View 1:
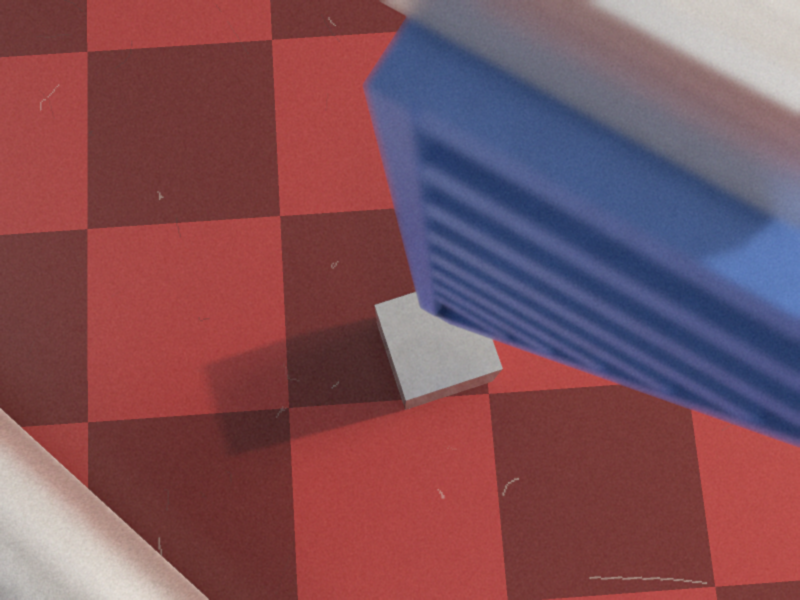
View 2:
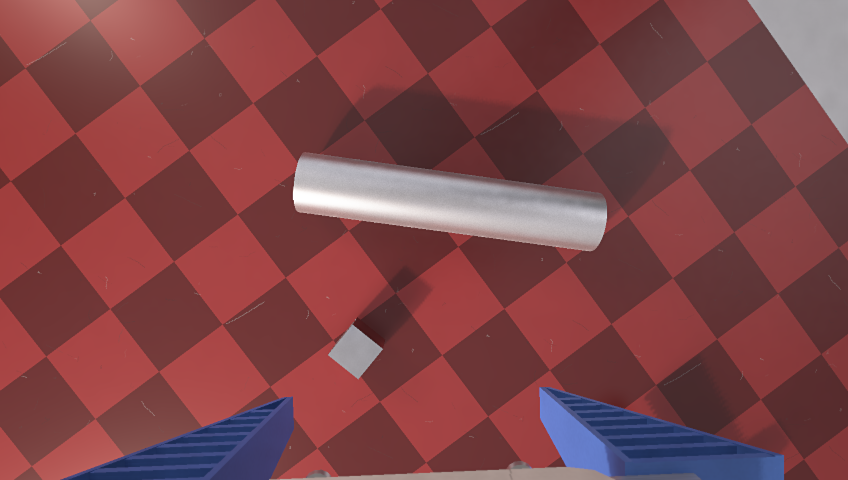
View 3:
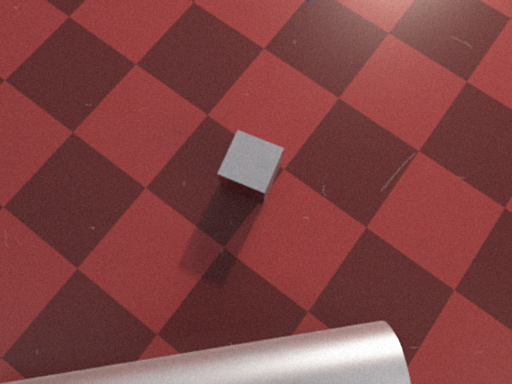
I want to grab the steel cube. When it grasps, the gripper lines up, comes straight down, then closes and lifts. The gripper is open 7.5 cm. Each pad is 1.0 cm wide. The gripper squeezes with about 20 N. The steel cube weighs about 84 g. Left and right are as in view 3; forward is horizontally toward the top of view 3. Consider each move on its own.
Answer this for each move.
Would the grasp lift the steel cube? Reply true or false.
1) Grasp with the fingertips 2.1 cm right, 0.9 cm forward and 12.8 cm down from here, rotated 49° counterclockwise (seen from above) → true
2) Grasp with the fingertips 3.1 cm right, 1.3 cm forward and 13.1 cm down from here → false
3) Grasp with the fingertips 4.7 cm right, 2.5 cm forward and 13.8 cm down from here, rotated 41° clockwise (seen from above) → true
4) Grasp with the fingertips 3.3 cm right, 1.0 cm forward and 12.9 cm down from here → false
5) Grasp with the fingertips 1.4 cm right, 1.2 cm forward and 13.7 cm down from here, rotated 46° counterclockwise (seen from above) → true
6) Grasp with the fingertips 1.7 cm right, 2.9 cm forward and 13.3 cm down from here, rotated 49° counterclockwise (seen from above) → true
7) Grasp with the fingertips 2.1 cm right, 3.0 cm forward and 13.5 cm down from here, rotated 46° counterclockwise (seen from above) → true
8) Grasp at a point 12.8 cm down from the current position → false
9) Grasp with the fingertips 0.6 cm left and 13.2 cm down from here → false
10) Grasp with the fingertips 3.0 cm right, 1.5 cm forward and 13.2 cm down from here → false
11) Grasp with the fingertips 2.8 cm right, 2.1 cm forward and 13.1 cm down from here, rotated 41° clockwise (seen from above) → true
